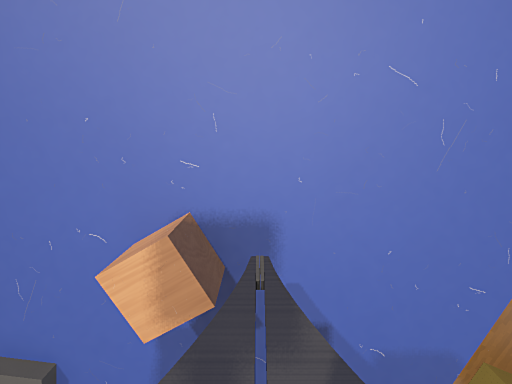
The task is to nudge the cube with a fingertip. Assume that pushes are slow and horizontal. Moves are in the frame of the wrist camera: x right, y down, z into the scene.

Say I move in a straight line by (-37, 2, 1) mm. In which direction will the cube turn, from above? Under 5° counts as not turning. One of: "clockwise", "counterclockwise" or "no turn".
counterclockwise
